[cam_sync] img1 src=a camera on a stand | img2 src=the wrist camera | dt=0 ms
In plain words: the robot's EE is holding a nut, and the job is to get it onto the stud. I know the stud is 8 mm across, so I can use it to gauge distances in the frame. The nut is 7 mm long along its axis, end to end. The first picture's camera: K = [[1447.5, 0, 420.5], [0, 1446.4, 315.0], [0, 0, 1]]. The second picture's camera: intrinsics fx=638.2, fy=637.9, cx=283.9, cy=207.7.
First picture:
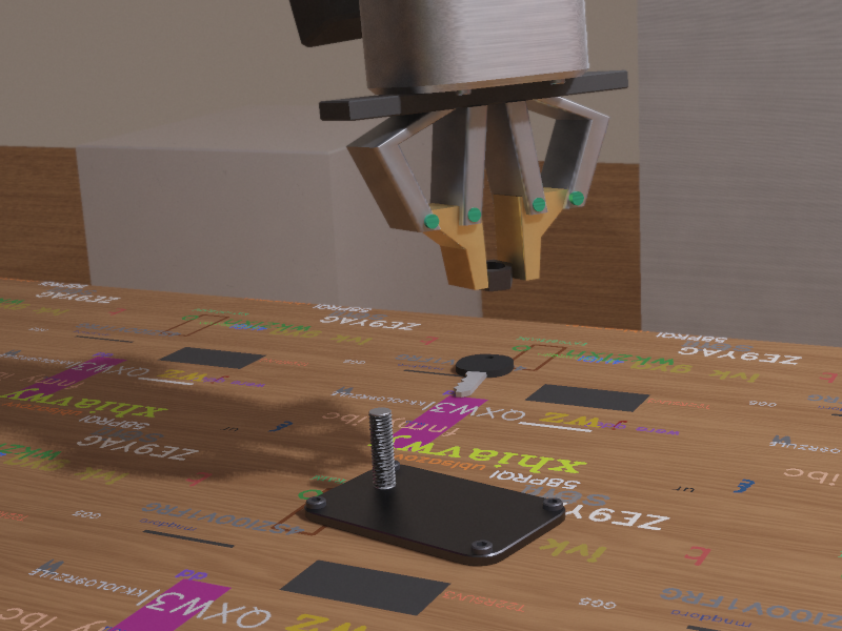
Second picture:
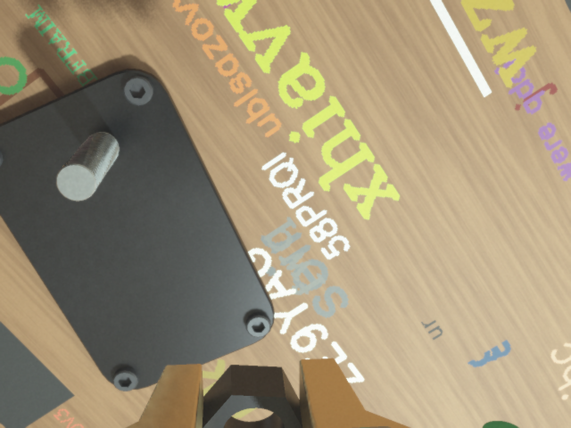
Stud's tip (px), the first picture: (379, 411)
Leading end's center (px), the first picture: (491, 285)
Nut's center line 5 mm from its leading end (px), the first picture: (491, 270)
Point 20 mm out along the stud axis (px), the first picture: (376, 354)
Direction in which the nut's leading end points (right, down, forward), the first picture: [0.00, 0.95, 0.32]
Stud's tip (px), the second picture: (75, 182)
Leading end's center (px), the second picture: (251, 399)
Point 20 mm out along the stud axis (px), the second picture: (47, 219)
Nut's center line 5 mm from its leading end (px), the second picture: (253, 423)
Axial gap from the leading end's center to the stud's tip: 42.1 mm
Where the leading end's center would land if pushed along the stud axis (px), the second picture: (247, 274)
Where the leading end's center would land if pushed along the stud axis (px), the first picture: (496, 407)
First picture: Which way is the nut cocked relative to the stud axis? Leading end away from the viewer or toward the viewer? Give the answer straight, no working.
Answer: Away
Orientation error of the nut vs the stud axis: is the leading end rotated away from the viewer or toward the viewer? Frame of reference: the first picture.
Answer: Away
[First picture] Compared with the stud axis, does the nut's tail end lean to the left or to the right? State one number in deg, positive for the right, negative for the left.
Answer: +3
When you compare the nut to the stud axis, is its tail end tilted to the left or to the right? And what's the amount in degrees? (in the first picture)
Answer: 3° right
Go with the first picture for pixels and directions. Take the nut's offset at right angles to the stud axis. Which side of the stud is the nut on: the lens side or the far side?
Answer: the lens side
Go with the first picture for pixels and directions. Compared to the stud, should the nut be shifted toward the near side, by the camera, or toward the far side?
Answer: Toward the far side, 2.7 mm.
